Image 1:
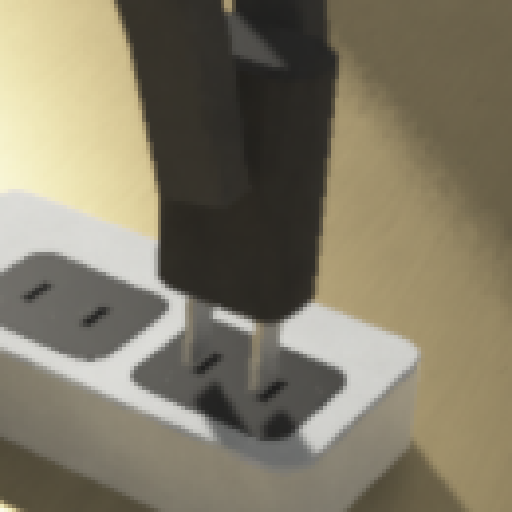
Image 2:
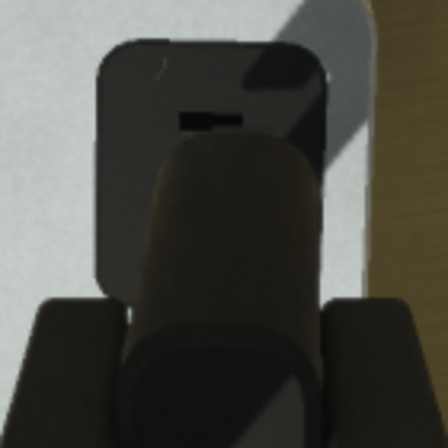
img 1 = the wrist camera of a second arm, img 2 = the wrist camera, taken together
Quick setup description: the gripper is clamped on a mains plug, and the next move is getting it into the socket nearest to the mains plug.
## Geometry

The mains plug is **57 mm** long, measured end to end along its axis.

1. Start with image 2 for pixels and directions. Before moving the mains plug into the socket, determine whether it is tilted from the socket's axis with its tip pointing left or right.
Right
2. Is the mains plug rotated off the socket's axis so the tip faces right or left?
Right
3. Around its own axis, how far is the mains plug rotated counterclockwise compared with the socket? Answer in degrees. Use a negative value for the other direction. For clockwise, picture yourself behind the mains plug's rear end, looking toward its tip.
1.3
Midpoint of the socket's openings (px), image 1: [239, 377]
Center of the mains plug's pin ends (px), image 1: [229, 370]
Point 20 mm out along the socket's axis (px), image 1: [245, 274]
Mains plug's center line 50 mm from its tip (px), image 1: [249, 84]
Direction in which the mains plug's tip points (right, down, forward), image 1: [-0.06, 0.81, 0.59]
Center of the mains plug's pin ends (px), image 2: [242, 188]
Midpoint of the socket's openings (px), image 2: [209, 177]
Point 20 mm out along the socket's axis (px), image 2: [206, 255]
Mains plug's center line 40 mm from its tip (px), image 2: [226, 374]
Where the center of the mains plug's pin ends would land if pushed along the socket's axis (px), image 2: [242, 176]
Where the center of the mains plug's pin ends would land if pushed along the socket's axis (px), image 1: [228, 387]
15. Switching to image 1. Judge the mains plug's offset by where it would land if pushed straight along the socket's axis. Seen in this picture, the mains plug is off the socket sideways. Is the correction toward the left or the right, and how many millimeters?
Toward the right, 1.6 mm
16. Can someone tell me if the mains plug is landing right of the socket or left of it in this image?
It's landing left of it.
